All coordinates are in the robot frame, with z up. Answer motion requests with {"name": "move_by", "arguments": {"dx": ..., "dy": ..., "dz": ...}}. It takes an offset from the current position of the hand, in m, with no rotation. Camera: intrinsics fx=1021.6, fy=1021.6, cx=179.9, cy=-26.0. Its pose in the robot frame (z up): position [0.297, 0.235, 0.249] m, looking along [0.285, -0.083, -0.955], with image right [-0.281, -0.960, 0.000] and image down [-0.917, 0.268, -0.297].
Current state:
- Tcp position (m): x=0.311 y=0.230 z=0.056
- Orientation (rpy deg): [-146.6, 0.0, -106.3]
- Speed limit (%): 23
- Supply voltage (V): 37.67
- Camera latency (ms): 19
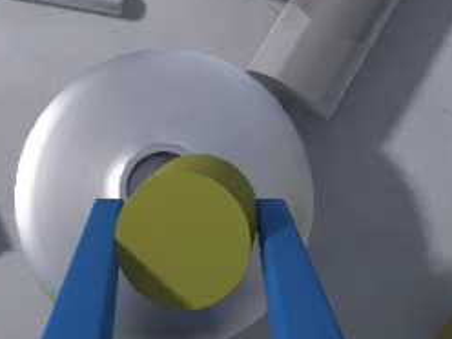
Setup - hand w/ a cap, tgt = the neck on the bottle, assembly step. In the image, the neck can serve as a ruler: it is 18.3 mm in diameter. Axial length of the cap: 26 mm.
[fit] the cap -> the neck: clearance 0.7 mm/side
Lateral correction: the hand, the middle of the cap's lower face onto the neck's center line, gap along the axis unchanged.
{"name": "move_by", "arguments": {"dx": 0.007, "dy": 0.005, "dz": 0.000}}
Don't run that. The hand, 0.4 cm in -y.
{"name": "move_by", "arguments": {"dx": 0.000, "dy": -0.004, "dz": 0.000}}
